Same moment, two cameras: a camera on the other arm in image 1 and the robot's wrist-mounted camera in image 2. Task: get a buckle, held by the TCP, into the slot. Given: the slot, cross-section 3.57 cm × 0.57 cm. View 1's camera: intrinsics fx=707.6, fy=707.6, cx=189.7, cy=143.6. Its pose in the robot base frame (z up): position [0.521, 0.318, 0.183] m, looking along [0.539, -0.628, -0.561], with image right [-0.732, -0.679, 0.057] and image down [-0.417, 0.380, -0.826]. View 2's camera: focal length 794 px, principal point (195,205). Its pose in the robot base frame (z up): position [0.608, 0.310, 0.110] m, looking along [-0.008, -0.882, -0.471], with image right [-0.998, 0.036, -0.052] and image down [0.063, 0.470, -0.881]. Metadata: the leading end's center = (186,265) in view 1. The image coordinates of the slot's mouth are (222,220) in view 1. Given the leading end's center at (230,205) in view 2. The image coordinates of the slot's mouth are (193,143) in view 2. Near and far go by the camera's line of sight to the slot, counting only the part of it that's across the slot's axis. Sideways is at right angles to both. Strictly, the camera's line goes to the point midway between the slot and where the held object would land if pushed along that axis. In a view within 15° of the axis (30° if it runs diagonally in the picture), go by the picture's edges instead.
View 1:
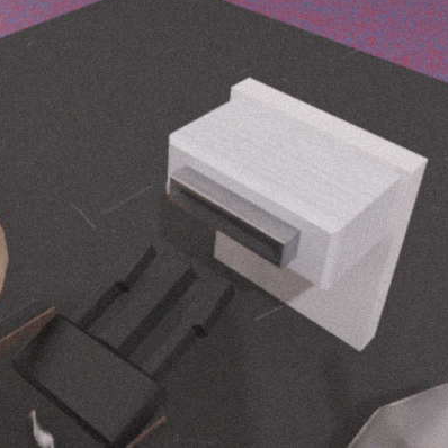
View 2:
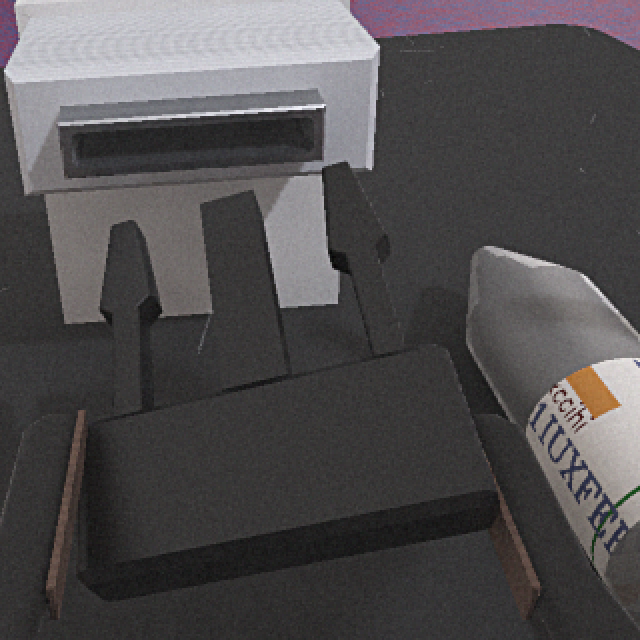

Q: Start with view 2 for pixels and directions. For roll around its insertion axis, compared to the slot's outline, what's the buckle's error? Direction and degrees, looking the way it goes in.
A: Counterclockwise 16°
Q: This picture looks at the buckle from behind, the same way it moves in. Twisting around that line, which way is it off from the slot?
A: Counterclockwise.
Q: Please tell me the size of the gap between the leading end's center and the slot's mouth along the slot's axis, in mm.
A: 18
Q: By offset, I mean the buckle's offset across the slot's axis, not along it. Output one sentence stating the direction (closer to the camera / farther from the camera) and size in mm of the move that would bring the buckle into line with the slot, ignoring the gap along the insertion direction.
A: Move it 1 mm closer to the camera.
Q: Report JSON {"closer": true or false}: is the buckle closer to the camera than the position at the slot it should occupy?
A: {"closer": false}
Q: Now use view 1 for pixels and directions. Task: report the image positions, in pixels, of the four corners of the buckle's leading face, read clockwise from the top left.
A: (142,239), (229,281), (236,294), (149,251)
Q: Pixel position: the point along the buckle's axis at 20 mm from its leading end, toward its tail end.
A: (131,326)
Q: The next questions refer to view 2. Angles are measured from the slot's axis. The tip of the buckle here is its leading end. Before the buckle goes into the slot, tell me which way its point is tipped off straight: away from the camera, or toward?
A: Toward
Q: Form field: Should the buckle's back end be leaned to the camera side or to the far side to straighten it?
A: The back end should be leaned 19° to the camera side.
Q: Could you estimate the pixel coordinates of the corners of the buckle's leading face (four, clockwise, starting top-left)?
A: (109,225), (348,159), (354,185), (122,247)
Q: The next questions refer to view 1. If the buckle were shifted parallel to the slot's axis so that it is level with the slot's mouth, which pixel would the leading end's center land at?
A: (233,230)
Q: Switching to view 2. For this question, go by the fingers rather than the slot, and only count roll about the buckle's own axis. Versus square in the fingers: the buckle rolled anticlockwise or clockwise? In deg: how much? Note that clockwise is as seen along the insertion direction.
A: 17 deg anticlockwise
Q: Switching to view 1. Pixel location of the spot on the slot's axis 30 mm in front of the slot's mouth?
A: (141,278)
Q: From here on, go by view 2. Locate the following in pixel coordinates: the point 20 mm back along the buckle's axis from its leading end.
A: (251,337)
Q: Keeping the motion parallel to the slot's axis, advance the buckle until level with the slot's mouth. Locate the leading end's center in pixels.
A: (219,147)
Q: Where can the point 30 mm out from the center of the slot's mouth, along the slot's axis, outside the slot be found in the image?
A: (207,248)
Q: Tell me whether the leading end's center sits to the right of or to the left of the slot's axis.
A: Right
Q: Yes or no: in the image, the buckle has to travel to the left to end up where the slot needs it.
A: Yes
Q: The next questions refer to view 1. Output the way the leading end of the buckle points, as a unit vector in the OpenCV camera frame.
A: [0.64, -0.64, 0.43]
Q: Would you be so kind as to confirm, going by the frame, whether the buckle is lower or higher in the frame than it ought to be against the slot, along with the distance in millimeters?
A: Lower, 4 mm
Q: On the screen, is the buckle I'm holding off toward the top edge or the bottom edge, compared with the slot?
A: bottom
